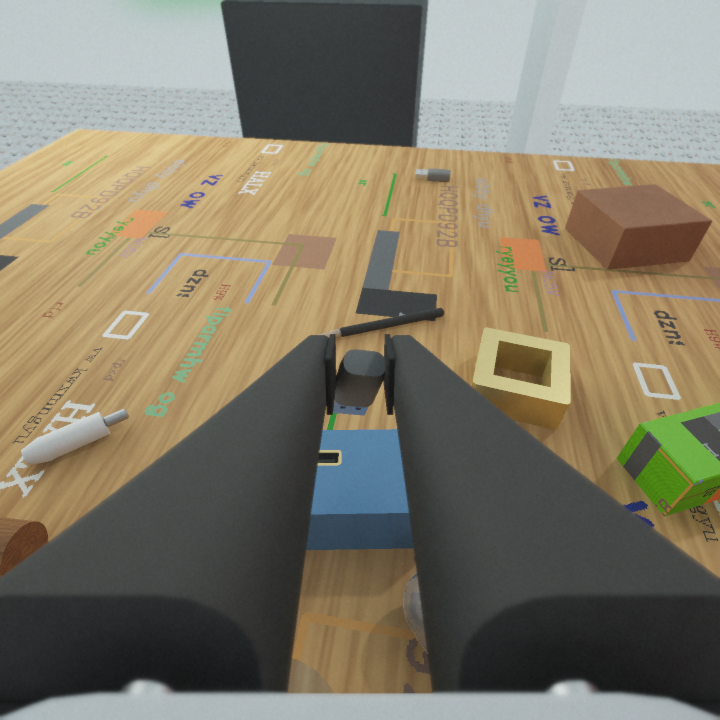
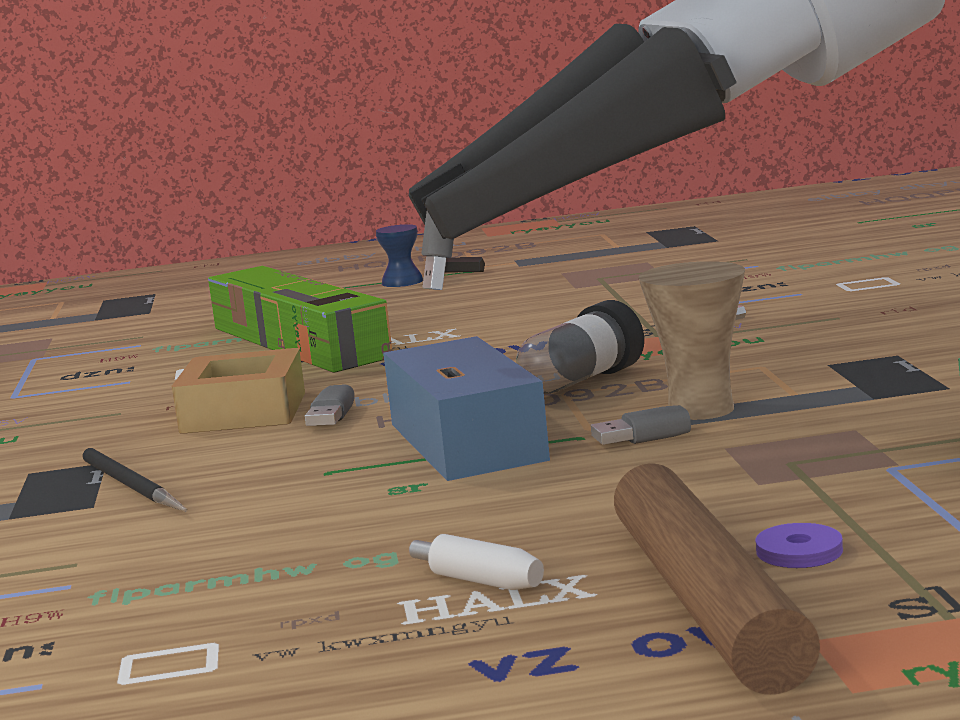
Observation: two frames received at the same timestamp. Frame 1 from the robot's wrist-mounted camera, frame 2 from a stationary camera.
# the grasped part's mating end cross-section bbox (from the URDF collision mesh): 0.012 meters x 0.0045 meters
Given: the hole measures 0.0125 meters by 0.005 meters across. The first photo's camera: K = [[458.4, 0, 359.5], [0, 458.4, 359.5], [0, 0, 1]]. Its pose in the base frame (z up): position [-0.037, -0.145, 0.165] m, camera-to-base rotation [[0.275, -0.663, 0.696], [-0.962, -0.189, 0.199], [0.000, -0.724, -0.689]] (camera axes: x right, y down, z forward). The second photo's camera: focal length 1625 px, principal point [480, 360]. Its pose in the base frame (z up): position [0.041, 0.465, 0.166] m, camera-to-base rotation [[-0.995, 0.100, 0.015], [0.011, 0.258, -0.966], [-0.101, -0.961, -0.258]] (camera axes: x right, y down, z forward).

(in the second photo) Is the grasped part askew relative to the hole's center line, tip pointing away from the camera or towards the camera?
Towards
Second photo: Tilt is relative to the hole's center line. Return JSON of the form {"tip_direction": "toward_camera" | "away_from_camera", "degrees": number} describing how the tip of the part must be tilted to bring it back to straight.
{"tip_direction": "away_from_camera", "degrees": 14}
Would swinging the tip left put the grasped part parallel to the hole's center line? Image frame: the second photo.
No
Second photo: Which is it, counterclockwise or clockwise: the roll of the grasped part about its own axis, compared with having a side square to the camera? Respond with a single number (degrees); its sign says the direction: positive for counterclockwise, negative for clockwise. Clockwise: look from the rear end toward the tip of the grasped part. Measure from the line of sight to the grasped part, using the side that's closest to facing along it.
15
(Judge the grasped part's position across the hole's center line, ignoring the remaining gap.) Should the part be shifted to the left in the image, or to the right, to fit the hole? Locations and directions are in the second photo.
It should be shifted to the right.
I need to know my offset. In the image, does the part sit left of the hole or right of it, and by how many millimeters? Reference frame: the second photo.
Left of it, 3.3 mm
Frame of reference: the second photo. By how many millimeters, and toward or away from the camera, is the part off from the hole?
10.1 mm away from the camera.
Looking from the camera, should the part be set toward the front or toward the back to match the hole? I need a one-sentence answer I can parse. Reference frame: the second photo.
It should be set toward the front.
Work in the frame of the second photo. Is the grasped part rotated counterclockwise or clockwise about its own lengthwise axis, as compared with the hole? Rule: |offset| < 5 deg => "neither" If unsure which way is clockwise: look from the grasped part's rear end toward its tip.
neither
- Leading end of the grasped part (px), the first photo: [348, 408]
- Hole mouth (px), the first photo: [323, 457]
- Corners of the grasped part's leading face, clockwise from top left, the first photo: [332, 401], [365, 404], [364, 416], [331, 413]
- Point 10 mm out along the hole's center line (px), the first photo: [321, 442]
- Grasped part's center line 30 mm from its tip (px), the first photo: [362, 368]
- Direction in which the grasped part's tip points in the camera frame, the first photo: [-0.17, 0.49, 0.85]
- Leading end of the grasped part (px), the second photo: [432, 289]
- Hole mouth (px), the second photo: [450, 372]
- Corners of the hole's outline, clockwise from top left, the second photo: [439, 370], [452, 367], [462, 375], [448, 377]
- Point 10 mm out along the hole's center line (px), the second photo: [447, 346]
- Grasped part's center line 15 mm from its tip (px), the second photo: [437, 248]
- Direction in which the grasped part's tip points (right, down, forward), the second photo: [-0.12, 0.99, 0.02]
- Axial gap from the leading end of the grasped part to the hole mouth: 29.2 mm
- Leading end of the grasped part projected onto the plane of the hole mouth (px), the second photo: [440, 366]
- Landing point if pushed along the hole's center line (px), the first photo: [349, 456]
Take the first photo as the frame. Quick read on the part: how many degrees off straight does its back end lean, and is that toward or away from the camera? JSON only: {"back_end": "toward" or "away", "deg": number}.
{"back_end": "toward", "deg": 17}
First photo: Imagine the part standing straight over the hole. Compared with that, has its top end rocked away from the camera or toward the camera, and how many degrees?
Toward the camera, 17 degrees.
